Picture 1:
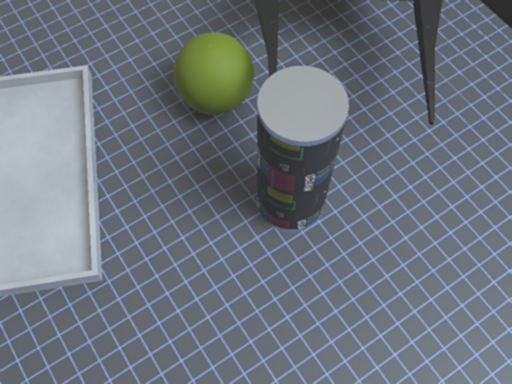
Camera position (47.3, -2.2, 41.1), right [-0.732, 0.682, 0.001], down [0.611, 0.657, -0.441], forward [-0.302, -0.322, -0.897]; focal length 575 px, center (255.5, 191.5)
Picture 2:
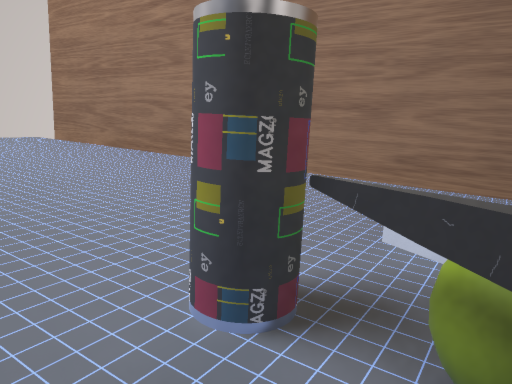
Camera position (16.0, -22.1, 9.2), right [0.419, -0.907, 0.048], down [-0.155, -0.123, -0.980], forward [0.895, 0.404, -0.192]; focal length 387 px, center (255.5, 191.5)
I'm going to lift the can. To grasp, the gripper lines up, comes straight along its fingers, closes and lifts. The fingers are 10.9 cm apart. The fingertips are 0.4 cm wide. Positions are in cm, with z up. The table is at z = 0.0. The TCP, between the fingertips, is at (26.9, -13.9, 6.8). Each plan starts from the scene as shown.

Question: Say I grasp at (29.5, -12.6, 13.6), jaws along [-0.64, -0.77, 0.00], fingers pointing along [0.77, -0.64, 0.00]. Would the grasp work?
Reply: No.

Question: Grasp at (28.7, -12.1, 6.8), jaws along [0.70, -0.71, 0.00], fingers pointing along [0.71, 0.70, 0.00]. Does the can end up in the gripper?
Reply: No.

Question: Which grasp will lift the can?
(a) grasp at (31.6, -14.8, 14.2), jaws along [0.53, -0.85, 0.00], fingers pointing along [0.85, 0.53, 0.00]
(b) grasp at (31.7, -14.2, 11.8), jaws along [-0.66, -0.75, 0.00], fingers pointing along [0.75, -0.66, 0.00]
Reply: (b)

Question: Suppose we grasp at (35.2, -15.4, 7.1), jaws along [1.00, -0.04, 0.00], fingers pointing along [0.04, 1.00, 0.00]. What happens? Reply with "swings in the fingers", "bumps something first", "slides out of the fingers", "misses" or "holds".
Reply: bumps something first
